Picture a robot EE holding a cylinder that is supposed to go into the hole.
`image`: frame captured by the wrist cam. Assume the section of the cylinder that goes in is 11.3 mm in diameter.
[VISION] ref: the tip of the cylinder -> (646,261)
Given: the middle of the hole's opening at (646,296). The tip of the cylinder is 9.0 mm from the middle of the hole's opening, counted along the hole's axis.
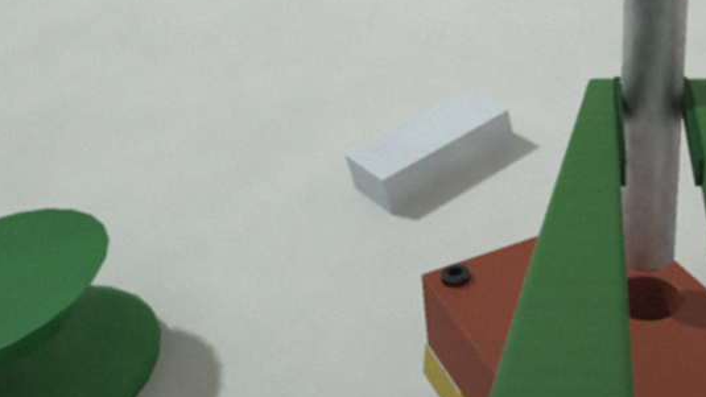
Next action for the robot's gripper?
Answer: It's lined up and straight, so slide it straight in.
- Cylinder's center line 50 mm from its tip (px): (654,30)
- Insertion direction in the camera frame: [0.00, 0.89, 0.45]
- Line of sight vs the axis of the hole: 52°
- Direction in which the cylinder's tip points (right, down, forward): [0.00, 0.89, 0.45]
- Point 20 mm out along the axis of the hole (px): (649,214)
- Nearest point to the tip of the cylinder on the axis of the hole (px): (647,261)
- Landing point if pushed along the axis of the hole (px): (644,297)
